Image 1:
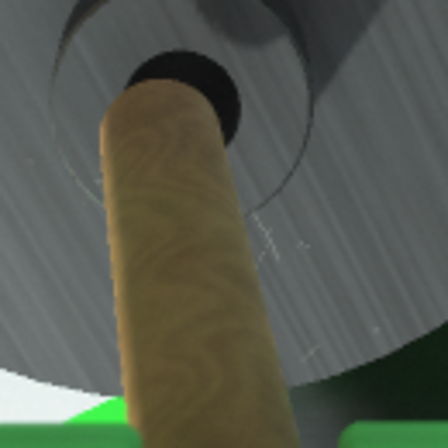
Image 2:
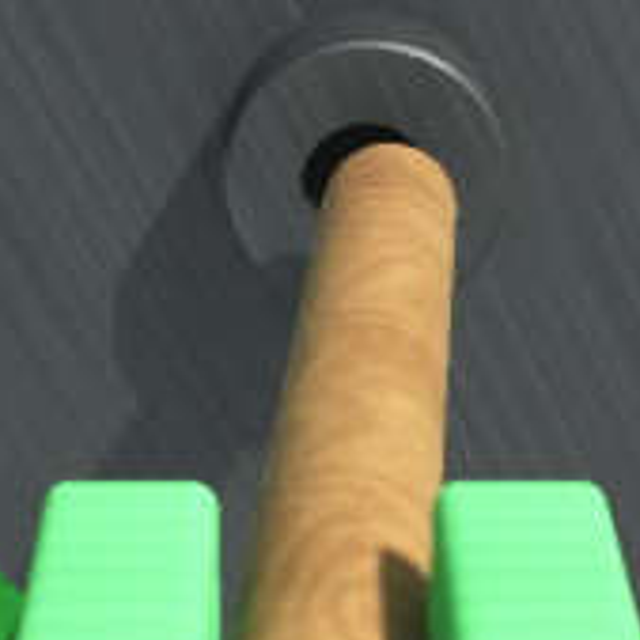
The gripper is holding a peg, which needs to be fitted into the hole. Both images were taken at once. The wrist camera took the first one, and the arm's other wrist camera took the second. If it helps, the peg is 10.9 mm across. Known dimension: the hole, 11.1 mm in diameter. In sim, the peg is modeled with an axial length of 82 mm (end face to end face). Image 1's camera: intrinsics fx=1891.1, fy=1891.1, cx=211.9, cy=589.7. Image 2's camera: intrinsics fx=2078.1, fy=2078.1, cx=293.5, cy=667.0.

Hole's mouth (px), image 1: (181, 110)
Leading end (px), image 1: (160, 138)
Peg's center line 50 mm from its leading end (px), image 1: (205, 395)
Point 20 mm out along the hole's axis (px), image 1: (175, 189)
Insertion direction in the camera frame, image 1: [0.01, -0.54, 0.84]
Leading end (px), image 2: (389, 209)
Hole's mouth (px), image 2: (365, 187)
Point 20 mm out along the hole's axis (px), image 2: (375, 273)
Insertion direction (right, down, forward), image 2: [-0.01, -0.53, 0.85]
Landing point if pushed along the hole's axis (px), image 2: (385, 182)
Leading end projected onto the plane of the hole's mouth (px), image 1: (162, 114)

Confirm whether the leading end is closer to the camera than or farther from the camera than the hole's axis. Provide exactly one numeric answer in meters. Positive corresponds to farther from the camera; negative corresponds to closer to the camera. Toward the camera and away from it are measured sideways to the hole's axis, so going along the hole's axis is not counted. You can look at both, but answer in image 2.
0.000

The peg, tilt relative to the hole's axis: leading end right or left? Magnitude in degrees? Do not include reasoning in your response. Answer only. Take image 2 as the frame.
Right, 5 degrees

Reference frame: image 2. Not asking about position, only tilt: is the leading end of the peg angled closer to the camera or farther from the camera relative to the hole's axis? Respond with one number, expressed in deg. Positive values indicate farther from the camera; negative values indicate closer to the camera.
1

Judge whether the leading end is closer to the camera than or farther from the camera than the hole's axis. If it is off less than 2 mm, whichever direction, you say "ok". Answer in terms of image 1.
ok

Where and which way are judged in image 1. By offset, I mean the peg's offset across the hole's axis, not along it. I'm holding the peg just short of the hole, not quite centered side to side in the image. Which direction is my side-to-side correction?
Rightward.

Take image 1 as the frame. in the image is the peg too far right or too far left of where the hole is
too far left
